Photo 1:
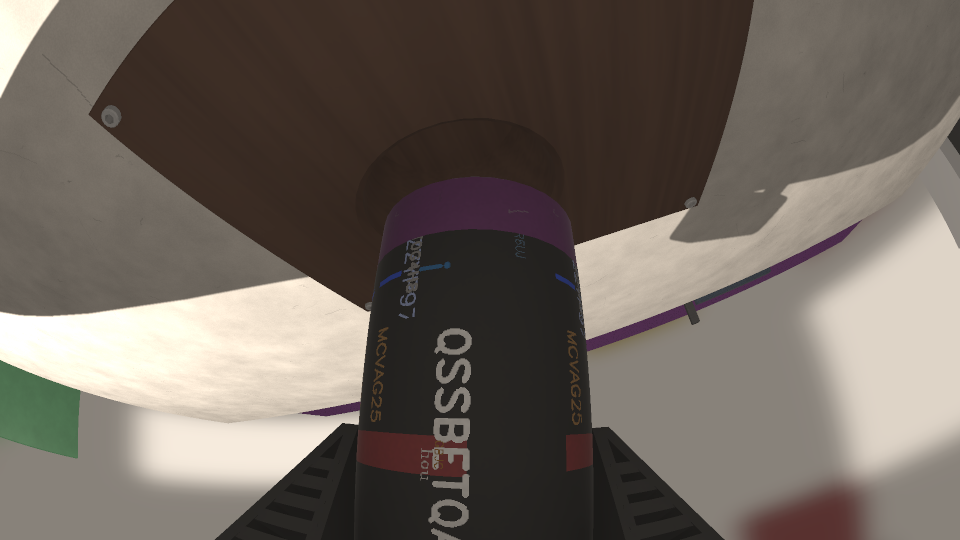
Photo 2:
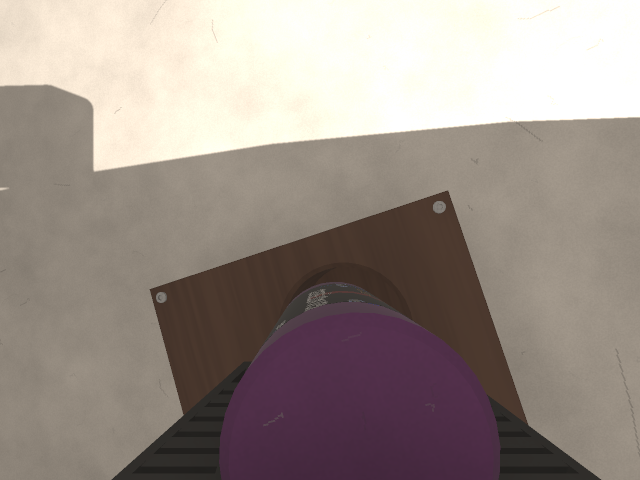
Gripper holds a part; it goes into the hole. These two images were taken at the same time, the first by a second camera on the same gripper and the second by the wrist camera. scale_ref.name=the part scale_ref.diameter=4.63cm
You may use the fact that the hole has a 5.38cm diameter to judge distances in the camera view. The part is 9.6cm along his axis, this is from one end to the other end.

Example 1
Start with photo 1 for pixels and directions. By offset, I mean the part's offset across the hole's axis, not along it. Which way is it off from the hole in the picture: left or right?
Right

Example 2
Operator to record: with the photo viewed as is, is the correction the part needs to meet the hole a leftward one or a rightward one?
Leftward

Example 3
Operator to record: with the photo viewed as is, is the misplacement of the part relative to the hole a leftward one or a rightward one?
Rightward

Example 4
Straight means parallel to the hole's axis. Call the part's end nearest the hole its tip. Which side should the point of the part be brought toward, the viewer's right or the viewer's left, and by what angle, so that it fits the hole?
The viewer's left, 12°

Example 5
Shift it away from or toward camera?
Away
